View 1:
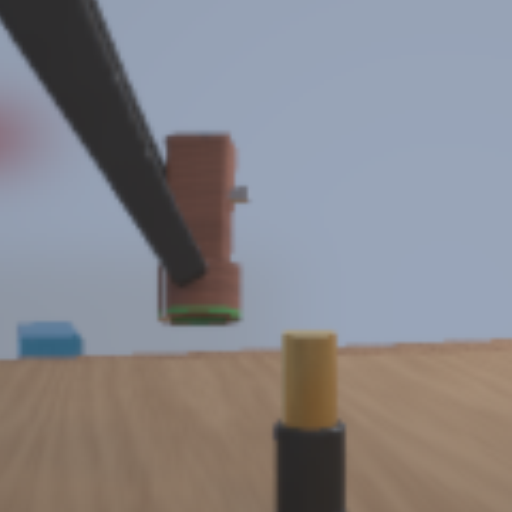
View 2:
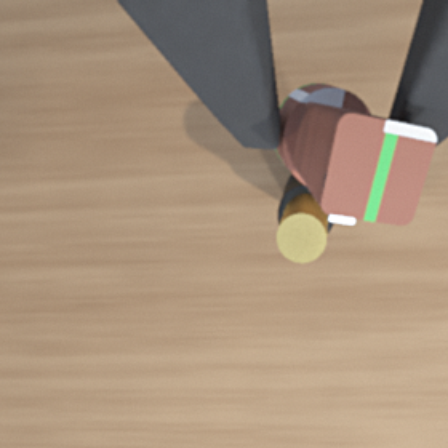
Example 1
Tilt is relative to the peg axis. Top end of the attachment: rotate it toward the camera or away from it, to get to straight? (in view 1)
Toward
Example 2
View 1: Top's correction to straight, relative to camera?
16° toward the camera.
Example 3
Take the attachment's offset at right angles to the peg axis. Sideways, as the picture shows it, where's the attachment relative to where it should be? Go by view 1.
Too far left
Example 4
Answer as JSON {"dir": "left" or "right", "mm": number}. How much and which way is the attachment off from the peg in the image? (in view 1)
{"dir": "left", "mm": 23.4}
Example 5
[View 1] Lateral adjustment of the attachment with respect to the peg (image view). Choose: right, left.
Right
